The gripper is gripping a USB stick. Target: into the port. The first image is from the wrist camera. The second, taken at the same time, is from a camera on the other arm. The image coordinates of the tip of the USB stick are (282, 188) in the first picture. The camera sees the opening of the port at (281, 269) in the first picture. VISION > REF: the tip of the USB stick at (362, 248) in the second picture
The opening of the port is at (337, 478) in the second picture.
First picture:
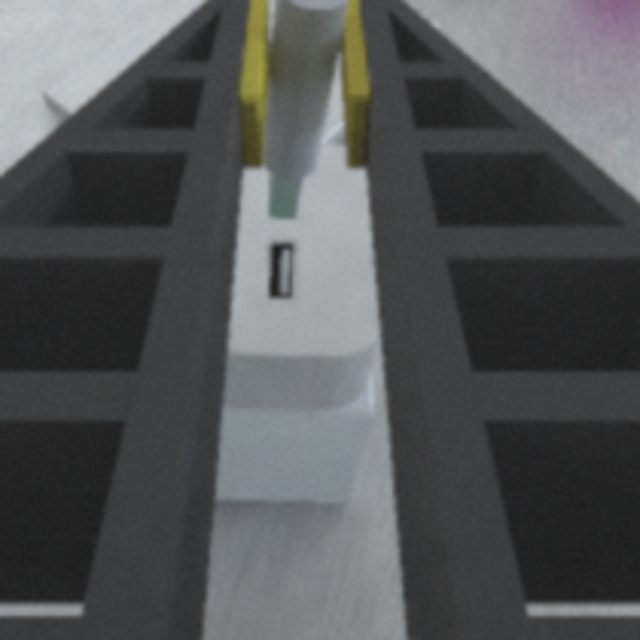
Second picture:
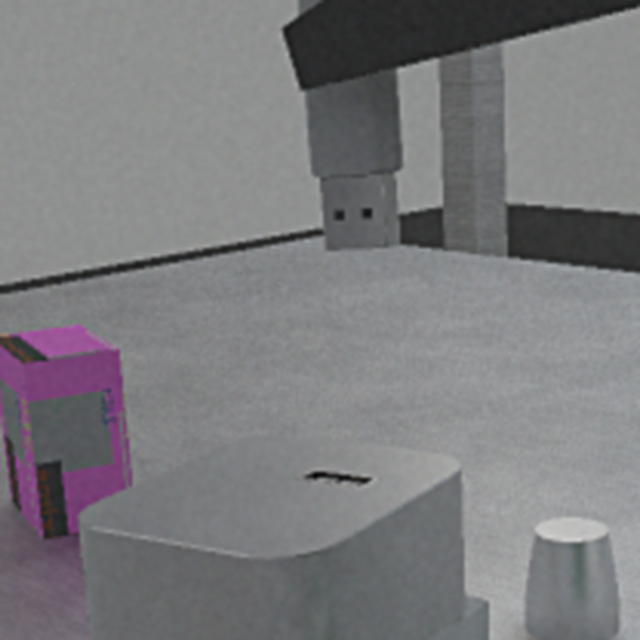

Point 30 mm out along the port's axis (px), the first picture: (285, 186)
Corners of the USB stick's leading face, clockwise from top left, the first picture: (269, 158), (296, 159), (296, 220), (267, 219)
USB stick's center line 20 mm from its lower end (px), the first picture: (295, 101)
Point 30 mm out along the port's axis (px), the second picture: (328, 310)
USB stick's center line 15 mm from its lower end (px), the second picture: (355, 155)
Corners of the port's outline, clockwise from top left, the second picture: (301, 478), (315, 470), (374, 479), (360, 486)
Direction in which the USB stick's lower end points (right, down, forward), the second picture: [0.09, 0.97, 0.21]
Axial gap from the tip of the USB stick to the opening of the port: 41.0 mm
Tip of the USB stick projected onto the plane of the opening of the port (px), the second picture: (374, 484)
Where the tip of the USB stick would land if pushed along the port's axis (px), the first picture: (277, 306)

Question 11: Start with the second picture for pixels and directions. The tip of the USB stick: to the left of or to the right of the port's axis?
Right

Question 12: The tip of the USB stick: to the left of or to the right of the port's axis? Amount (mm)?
Right, 6.3 mm

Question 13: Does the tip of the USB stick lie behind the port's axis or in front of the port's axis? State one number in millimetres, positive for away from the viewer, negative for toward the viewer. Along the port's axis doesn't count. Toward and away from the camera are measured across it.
-4.6

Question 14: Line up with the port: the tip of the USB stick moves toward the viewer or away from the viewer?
Away

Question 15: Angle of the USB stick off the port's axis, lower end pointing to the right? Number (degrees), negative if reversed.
2

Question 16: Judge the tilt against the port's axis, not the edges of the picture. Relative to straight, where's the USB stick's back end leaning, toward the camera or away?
It's leaning away from the camera.

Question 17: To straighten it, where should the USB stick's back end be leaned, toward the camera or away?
It should be leaned toward the camera.

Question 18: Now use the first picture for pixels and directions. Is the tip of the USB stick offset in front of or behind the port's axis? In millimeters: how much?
In front, 7.8 mm

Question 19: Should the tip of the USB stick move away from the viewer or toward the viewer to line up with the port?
Away
